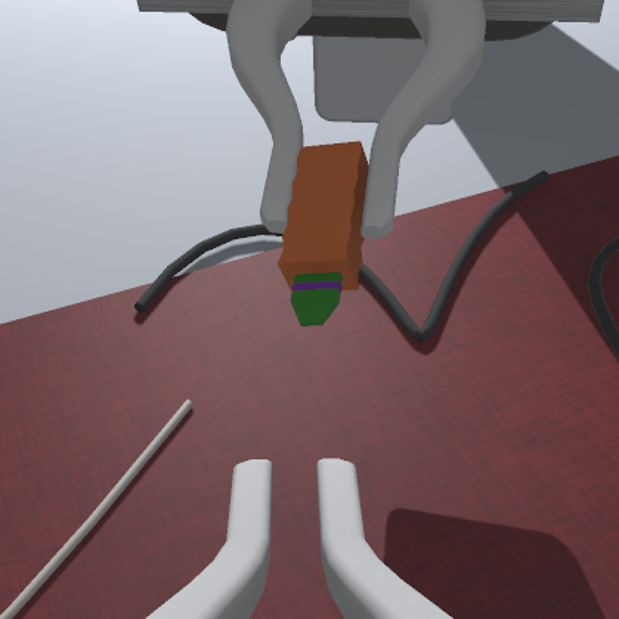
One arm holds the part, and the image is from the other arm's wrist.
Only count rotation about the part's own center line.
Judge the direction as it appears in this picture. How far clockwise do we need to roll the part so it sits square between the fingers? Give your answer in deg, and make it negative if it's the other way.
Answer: 12

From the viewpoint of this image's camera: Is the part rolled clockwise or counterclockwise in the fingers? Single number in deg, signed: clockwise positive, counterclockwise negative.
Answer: -12

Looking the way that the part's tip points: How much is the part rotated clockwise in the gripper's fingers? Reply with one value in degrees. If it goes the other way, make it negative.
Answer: 12

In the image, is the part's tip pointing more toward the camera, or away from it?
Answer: toward

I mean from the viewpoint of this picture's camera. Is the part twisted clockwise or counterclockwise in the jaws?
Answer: counterclockwise
